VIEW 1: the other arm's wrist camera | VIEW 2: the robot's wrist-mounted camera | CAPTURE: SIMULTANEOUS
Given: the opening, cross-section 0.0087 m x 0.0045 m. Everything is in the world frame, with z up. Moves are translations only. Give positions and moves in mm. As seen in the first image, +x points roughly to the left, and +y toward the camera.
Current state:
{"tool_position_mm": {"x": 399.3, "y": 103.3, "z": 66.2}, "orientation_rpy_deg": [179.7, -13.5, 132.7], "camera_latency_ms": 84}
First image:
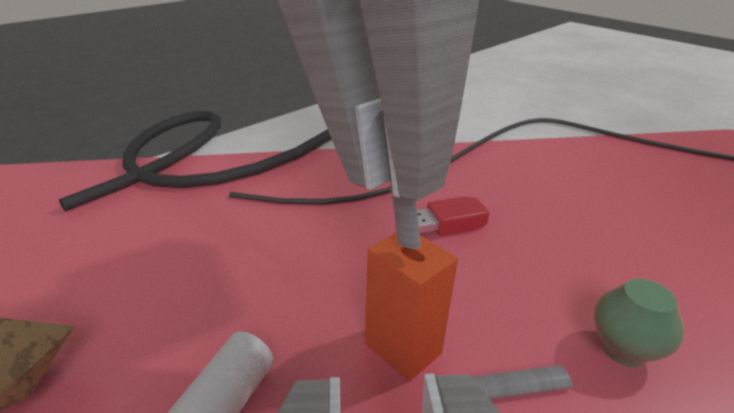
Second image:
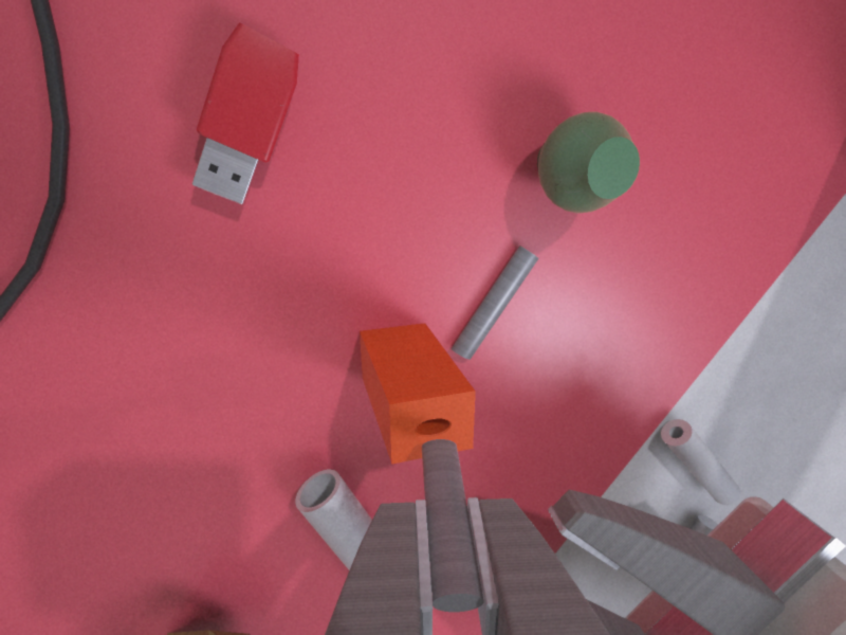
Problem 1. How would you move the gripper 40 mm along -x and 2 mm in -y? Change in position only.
{"x": -40.0, "y": -2.0, "z": 0.0}

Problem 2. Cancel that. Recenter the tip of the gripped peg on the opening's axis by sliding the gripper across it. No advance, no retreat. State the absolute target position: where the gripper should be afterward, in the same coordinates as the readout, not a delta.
{"x": 397.7, "y": 101.9, "z": 66.2}
